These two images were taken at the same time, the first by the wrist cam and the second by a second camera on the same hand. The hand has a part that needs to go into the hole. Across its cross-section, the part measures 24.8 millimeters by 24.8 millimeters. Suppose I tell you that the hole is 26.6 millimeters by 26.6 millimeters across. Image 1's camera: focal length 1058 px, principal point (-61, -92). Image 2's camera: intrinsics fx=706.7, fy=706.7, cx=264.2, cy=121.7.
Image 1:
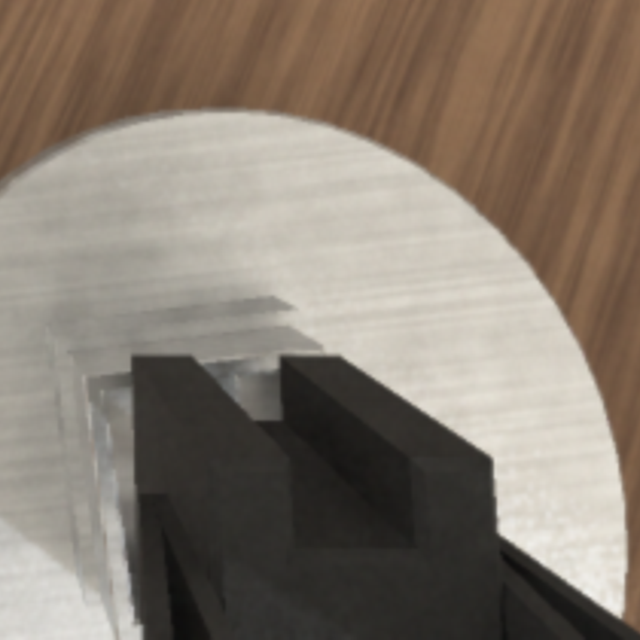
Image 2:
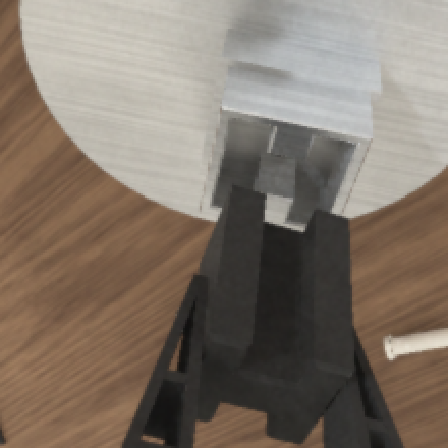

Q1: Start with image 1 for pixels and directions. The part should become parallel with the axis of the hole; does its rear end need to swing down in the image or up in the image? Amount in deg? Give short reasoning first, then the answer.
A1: Leading end at (238, 464)
30 mm back along its center line: (332, 582)
If it were straight, that would be at (329, 568)
The difference has a component of 13.9 px down in the image
At about 12.3 px/mm, that's 13.9 / 12.3 = 1.1 mm
Its rear end leans asin(1.1 / 30) = 2° that way, so its leading end points up in the image
=> Up, 2 degrees
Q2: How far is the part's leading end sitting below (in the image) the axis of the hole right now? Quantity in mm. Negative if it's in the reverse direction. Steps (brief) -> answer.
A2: Leading end at (238, 464), hole at (223, 492)
Gap along the axis ≈ 11.6 mm
Pushed straight in, it lands at (213, 435)
Its miss has a component of 56.8 px up in the image
Scale that way ≈ 8.48 px/mm
Offset = 56.8 / 8.48 = 6.7 mm
=> -6.7
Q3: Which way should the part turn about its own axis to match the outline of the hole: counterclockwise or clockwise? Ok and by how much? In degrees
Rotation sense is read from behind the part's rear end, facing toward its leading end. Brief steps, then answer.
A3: Across its leading end, its midline runs from (140, 464) to (335, 464)
Matched to the hole, that would run from (141, 476) to (334, 452)
So it's rolled about 6° clockwise
=> Counterclockwise, 6 degrees
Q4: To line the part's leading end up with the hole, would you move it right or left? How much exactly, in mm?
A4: Right, 1.0 mm
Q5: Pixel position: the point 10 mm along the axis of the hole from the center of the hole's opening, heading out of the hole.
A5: (245, 521)
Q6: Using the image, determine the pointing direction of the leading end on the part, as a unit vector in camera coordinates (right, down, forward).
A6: [-0.01, 0.16, 0.99]
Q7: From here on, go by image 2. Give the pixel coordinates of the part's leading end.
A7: (271, 238)
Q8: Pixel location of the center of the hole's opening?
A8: (280, 178)
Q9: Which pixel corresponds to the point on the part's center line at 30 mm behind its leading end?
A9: (261, 362)
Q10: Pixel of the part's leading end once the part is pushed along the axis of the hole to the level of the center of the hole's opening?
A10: (275, 199)
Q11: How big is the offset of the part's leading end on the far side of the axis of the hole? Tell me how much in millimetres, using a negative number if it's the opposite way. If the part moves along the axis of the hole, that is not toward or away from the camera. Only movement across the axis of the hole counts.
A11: +6.7
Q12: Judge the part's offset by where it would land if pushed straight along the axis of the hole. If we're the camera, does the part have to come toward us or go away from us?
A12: toward us
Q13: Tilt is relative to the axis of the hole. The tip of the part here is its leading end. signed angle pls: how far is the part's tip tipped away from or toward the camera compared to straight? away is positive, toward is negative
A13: +2°
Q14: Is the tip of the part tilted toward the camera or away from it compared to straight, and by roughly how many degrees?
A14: Away from the camera, 2°
